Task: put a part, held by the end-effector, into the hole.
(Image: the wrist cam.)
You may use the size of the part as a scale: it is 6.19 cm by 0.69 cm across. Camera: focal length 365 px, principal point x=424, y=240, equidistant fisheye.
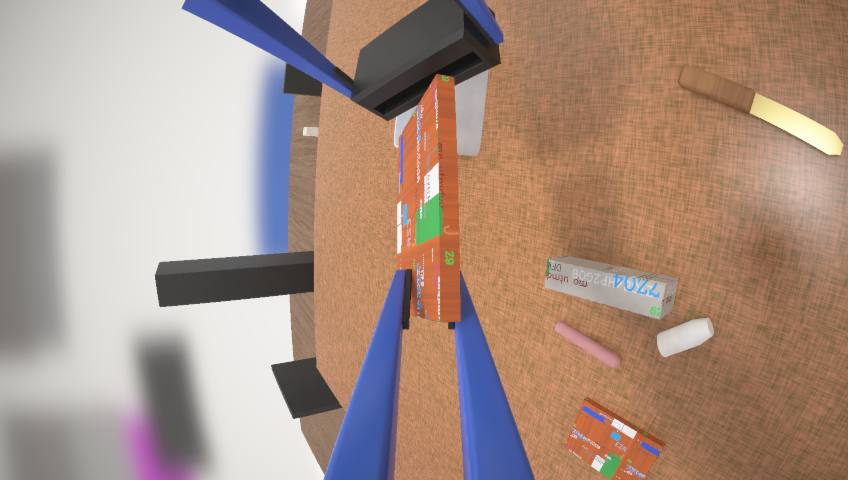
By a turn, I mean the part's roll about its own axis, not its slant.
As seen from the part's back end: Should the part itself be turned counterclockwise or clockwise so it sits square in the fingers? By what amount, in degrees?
counterclockwise, 17°
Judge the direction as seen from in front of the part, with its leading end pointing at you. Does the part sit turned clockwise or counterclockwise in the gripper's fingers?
counterclockwise
